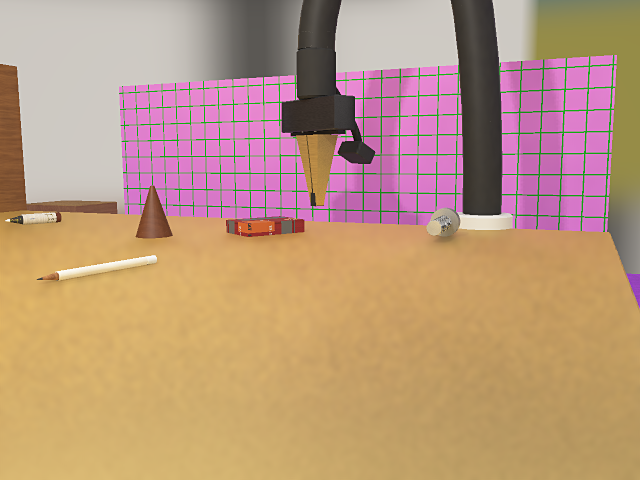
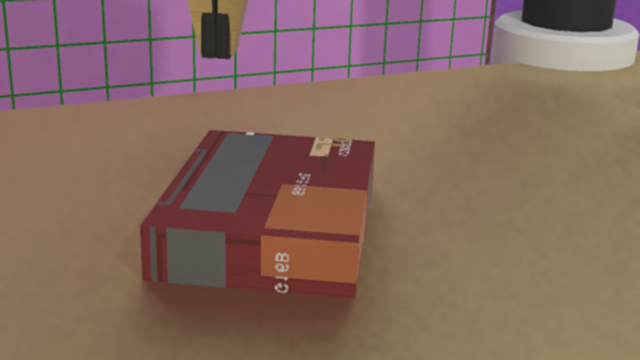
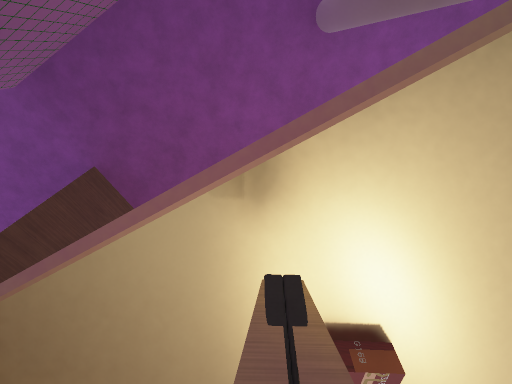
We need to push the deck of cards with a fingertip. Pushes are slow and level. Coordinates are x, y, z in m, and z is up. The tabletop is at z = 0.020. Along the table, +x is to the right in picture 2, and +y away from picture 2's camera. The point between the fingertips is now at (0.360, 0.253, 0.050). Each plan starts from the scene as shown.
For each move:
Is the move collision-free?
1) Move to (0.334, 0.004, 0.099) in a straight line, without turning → Yes
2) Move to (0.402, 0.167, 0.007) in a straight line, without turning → No
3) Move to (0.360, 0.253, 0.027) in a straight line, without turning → Yes
